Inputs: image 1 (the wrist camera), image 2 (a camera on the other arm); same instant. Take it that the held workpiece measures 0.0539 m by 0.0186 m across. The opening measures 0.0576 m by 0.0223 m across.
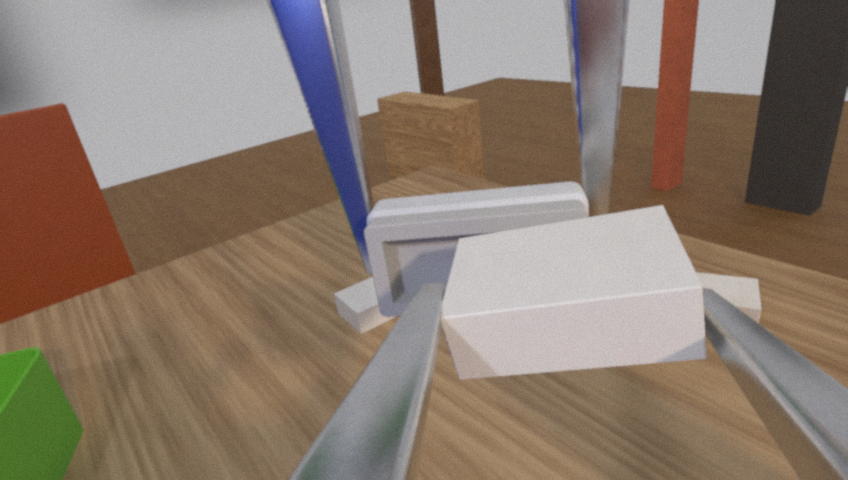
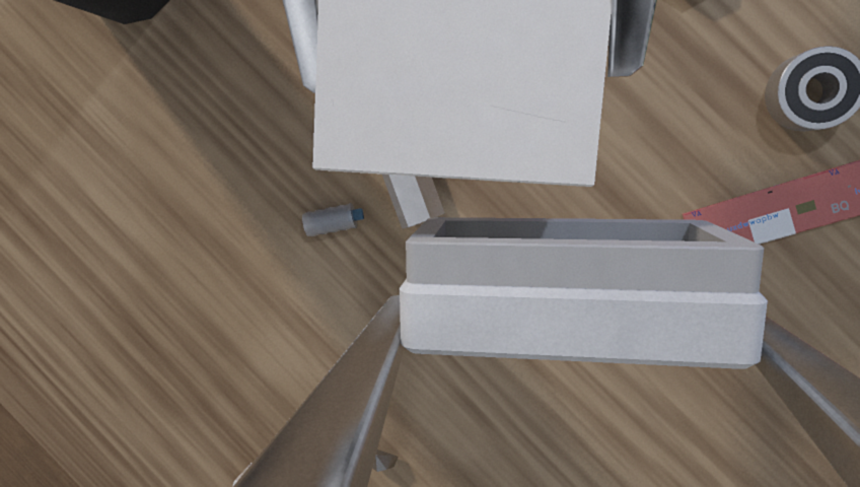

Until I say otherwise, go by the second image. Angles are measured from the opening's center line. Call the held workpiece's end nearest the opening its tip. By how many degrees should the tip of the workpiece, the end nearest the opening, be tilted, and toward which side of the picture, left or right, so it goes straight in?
3.4° to the right

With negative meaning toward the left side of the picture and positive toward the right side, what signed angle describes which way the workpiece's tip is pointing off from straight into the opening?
-3.4°

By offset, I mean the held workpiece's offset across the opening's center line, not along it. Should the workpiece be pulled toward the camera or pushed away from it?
pushed

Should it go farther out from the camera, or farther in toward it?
Farther out from the camera, 8.9 mm.

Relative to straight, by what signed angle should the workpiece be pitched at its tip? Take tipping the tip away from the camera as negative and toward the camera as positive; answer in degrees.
-5.2°

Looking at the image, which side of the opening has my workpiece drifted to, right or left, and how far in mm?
Left, 25.0 mm

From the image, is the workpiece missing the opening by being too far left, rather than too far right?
Yes
